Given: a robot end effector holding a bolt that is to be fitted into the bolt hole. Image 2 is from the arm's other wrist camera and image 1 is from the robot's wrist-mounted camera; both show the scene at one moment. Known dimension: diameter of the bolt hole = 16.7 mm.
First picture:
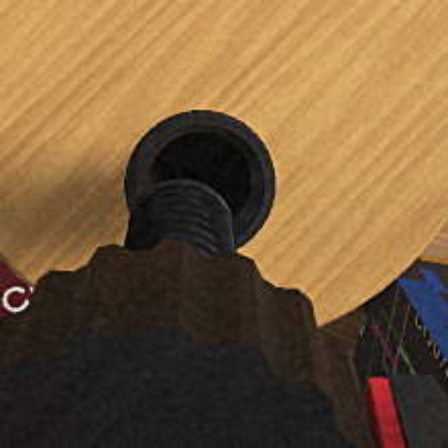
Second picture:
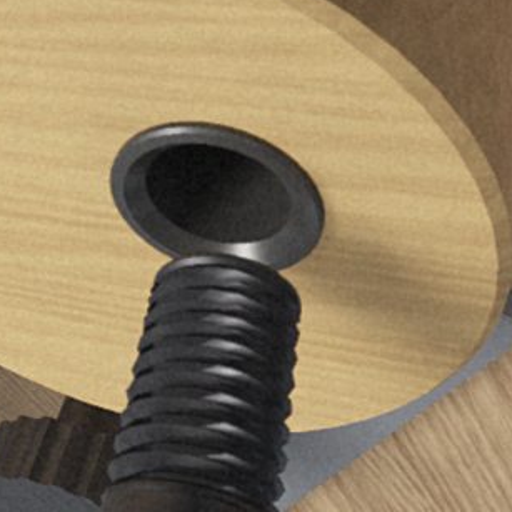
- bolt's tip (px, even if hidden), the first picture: (182, 228)
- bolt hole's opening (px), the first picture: (200, 187)
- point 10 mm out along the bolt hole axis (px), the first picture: (207, 217)
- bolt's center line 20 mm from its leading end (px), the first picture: (176, 309)
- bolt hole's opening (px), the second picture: (212, 209)
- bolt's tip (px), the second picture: (226, 292)
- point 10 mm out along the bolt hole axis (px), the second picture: (189, 281)
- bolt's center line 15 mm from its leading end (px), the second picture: (203, 431)
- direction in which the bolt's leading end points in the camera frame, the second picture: [0.20, -0.73, 0.65]
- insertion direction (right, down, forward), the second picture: [0.29, -0.68, 0.68]
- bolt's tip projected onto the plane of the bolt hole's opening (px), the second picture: (246, 221)
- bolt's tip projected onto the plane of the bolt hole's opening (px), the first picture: (178, 198)
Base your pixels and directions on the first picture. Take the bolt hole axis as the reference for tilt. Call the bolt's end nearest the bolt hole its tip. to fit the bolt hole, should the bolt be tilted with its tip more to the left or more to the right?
left
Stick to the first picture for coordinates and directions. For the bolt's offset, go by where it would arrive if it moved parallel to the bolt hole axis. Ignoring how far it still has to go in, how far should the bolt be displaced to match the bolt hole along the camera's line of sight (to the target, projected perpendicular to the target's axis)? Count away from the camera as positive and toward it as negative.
-1.1 mm
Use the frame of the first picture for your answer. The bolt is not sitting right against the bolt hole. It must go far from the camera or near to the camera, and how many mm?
Near to the camera, by 1.1 mm.
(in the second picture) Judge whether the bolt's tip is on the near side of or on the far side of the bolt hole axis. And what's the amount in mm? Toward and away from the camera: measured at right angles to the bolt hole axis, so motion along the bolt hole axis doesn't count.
0.3 mm to the far side
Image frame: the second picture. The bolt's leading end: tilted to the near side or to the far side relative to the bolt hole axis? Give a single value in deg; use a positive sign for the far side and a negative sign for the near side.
-3
